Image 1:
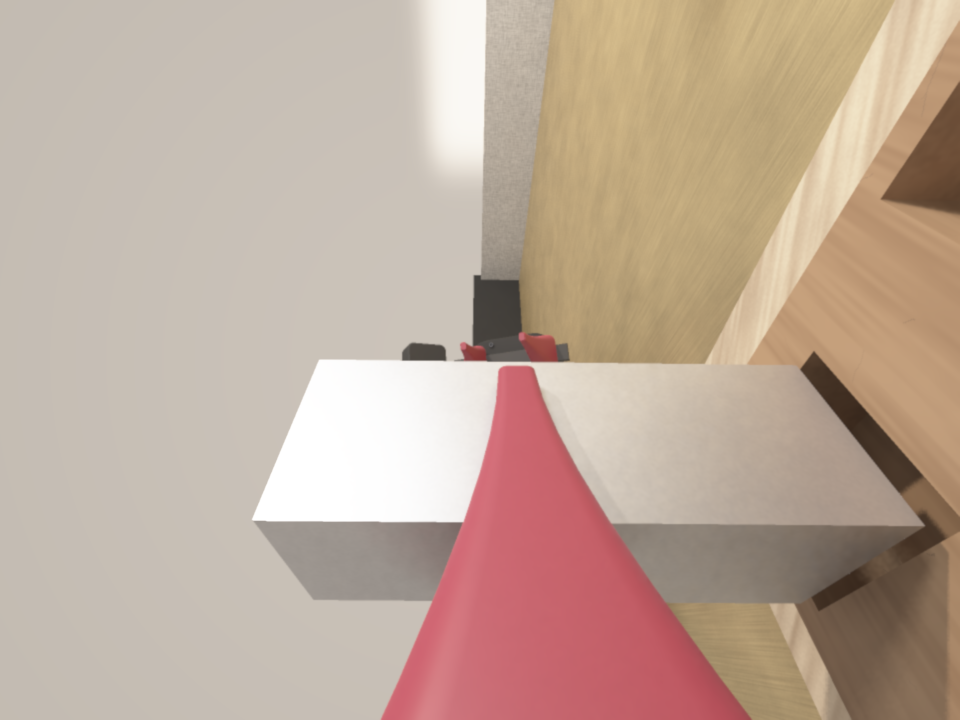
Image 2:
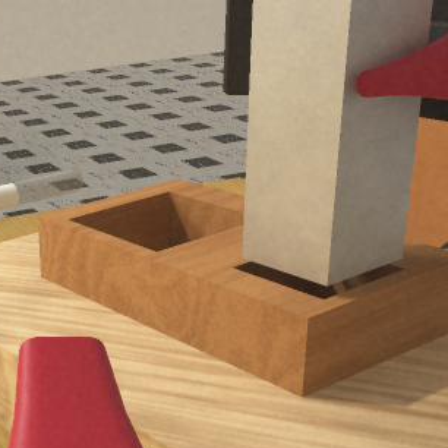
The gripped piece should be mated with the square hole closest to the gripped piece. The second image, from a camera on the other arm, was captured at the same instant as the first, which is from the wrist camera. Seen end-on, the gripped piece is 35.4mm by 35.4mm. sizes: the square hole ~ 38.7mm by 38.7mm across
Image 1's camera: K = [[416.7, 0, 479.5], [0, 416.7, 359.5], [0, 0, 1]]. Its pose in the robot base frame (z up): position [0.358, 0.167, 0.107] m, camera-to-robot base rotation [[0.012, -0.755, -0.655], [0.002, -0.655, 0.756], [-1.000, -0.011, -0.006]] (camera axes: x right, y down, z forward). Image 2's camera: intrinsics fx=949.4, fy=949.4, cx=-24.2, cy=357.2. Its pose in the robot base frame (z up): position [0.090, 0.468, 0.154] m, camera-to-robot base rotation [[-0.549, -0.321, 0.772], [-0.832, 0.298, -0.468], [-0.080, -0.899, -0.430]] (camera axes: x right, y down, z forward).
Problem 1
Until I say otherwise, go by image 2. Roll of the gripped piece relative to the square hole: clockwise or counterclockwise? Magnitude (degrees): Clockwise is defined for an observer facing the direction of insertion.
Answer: 0°
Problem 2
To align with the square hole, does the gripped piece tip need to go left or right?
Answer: left
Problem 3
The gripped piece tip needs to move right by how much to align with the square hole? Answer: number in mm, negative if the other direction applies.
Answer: -0.9
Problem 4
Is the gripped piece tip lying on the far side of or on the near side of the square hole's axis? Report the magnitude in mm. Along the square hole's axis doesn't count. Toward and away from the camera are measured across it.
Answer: near side, 0.2 mm
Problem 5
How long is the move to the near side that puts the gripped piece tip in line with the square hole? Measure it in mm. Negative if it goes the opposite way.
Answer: -0.2
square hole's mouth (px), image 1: (816, 479)
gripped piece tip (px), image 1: (798, 483)
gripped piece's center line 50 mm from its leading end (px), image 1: (562, 481)
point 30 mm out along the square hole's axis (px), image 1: (674, 478)
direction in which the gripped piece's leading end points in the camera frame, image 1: [1.00, 0.01, 0.01]
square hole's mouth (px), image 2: (317, 268)
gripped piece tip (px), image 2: (320, 258)
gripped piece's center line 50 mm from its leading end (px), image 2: (332, 105)
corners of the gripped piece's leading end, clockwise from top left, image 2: (242, 257), (314, 233), (402, 258), (327, 286)
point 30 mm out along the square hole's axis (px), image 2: (324, 180)
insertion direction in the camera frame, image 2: [0.08, 0.90, 0.43]
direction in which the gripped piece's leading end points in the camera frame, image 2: [0.08, 0.90, 0.43]
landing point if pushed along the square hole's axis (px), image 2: (319, 268)
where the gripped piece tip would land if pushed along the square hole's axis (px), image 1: (815, 483)
